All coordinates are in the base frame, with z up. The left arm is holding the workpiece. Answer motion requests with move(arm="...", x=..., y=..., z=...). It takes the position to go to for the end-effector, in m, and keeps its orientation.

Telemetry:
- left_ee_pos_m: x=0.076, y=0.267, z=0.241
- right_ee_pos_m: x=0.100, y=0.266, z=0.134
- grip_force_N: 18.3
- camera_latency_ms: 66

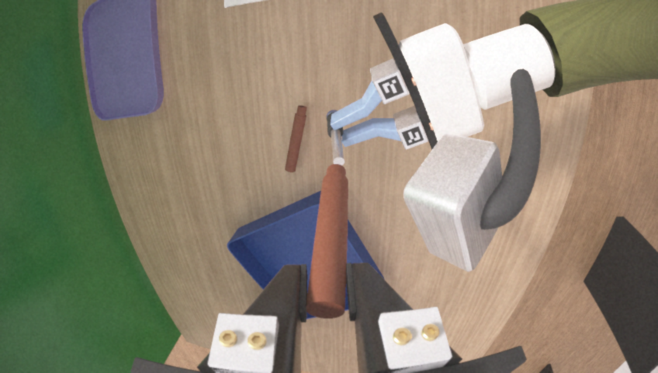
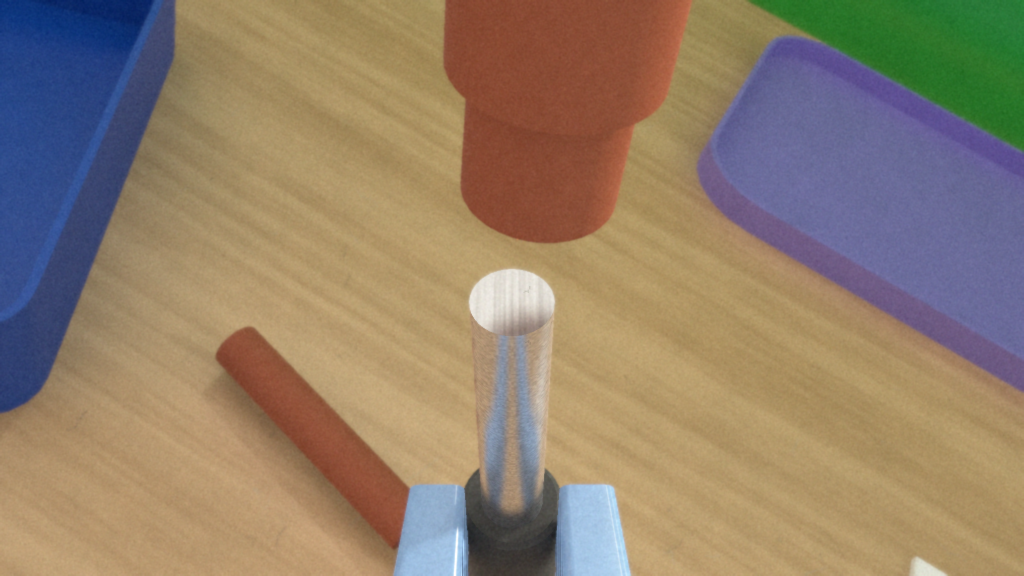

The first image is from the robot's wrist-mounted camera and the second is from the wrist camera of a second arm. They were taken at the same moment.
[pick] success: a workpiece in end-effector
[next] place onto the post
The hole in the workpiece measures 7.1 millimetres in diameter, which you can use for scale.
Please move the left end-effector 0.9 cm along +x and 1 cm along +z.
move(arm="left", x=0.085, y=0.267, z=0.251)
